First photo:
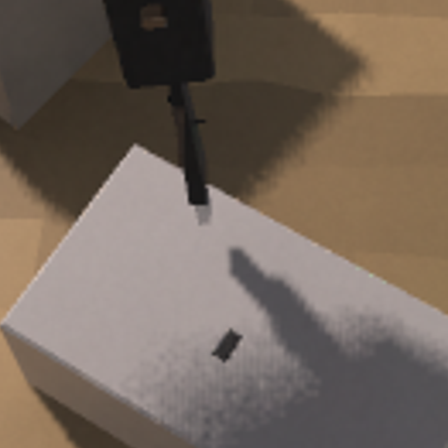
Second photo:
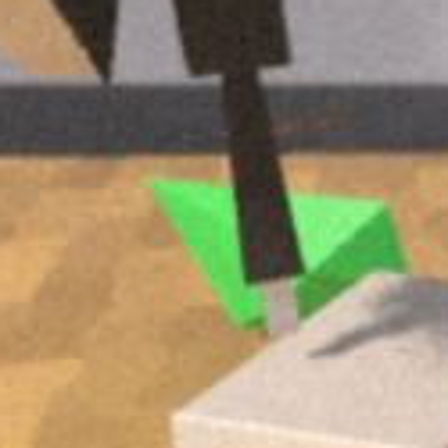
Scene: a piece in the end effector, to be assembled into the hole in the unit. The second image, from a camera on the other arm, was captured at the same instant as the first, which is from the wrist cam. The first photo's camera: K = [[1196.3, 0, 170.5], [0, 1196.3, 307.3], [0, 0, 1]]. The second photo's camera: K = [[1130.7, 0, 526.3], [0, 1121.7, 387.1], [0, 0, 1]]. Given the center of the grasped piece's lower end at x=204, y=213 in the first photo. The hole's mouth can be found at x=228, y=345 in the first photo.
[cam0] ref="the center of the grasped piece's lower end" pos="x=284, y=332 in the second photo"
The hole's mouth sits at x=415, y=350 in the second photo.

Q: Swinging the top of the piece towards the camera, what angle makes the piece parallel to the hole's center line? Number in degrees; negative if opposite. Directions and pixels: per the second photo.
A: -6

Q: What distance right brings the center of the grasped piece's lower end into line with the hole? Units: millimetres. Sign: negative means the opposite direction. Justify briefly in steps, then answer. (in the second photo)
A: Leading end at x=284, y=332, hole at x=415, y=350
Gap along the axis ≈ 5.4 mm
Pushed straight in, it lands at x=287, y=369
Its miss has a component of 129.3 px left
Scale that way ≈ 7.32 px/mm
Offset = 129.3 / 7.32 = 17.7 mm
Answer: 17.7

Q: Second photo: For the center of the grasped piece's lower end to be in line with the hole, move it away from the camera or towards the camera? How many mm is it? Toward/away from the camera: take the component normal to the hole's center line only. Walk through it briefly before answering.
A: The second photo: leading end at x=284, y=332, hole at x=415, y=350
The first photo: leading end at x=204, y=213, hole at x=228, y=345
Let g be the gap along the axis, d the offset away from the second photo's camera, and s the offset to the right in the second photo
s ≈ -17.7 mm
In the second photo it looks 2.6 mm out along the axis: 0.93 g + 0.37 d + 0.02 s = 2.6
In the first photo it looks -2.7 mm across the axis (right is positive): 0.99 d - 0.16 s = -2.7
Solving: g = 5.4 mm, d = -5.6 mm
Answer: away, 5.6 mm

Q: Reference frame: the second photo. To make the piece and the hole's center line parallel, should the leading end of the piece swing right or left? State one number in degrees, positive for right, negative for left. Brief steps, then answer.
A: Leading end at x=284, y=332
30 mm back along its center line: x=245, y=111
If it were straight, that would be at x=270, y=104
The difference has a component of 23.1 px left
At about 8.46 px/mm, that's 23.1 / 8.46 = 2.7 mm
Its top leans asin(2.7 / 30) = 5° that way, so its leading end points right
Answer: -5

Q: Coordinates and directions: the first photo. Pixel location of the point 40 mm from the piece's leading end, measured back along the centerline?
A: x=164, y=21

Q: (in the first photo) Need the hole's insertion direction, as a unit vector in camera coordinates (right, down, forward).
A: [0.06, 0.39, 0.92]

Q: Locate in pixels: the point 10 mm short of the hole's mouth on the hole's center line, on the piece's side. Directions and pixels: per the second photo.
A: x=415, y=283

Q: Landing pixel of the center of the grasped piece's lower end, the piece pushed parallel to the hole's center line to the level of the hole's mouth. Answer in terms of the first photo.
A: x=205, y=230

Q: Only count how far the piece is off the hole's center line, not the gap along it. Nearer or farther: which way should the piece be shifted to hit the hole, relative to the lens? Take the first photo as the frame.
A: Nearer

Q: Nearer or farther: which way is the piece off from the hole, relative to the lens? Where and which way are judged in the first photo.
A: Farther

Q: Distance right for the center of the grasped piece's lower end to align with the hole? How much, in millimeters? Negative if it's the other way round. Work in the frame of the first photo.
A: 2.3
